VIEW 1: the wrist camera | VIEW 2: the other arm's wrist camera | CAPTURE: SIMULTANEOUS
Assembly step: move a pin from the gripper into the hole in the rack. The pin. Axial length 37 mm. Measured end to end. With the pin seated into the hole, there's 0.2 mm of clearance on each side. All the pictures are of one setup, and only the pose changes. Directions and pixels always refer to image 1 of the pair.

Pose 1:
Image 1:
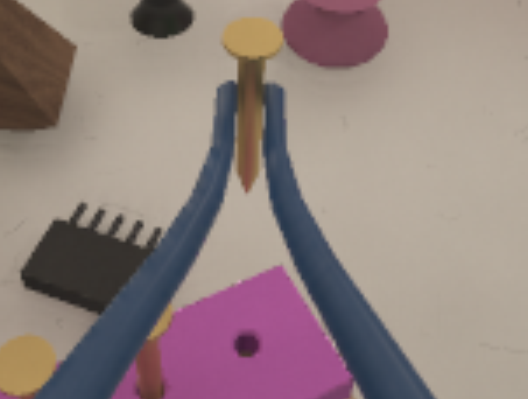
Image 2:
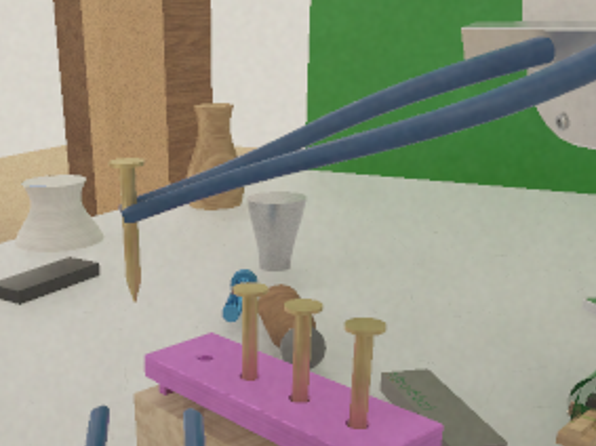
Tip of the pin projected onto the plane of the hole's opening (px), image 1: (245, 251)
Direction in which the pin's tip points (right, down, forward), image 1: [-0.03, 0.72, 0.69]

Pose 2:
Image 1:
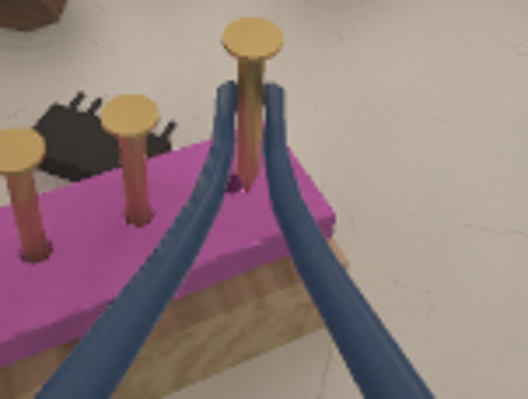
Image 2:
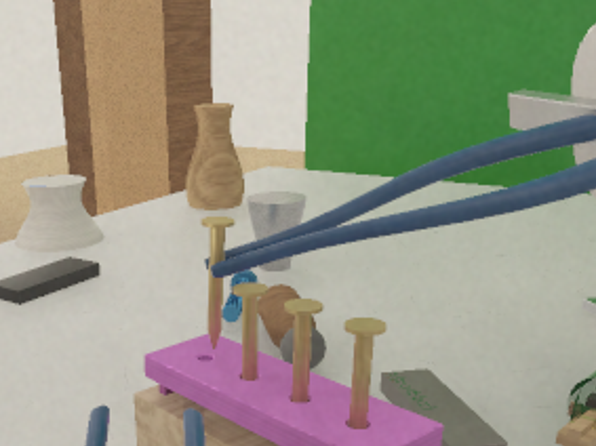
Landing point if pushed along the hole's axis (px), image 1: (247, 195)
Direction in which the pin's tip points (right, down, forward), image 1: [-0.03, 0.72, 0.69]

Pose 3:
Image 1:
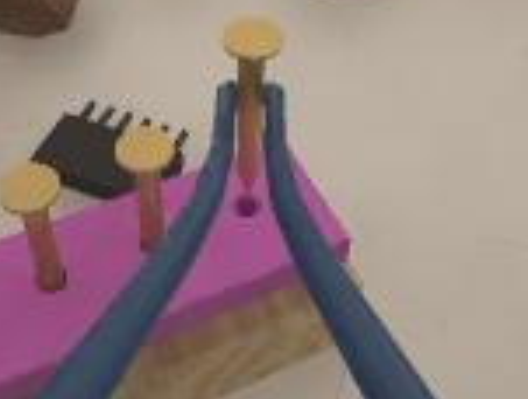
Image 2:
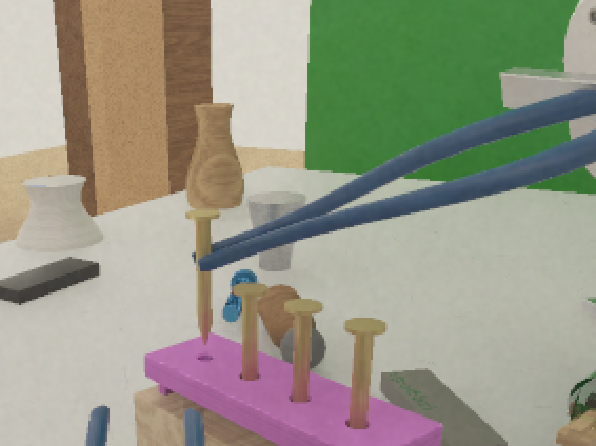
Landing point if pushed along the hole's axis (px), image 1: (247, 205)
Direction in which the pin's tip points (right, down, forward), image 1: [-0.02, 0.72, 0.69]

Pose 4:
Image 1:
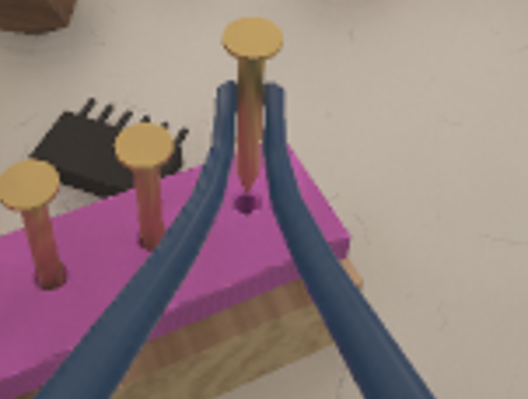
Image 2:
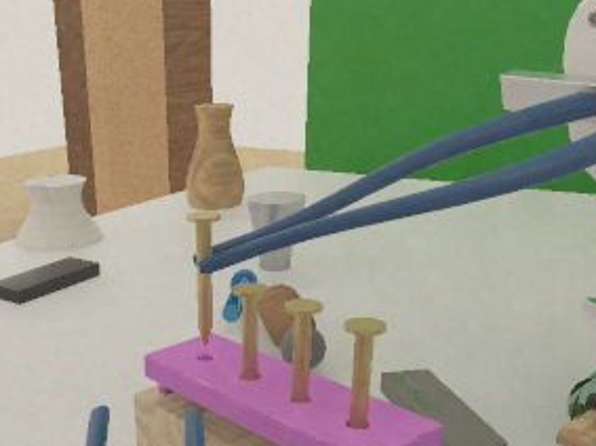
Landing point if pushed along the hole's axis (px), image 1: (246, 202)
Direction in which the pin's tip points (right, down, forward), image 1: [-0.03, 0.72, 0.69]
